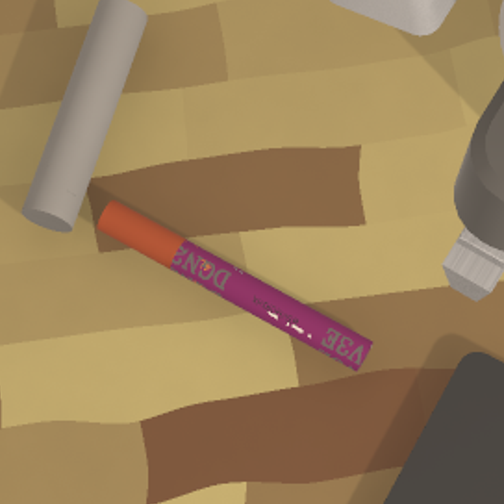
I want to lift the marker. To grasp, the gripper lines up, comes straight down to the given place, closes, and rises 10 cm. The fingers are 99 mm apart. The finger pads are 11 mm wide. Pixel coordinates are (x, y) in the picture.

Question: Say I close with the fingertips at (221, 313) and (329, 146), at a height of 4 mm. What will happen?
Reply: It's held firmly, and lifts cleanly.
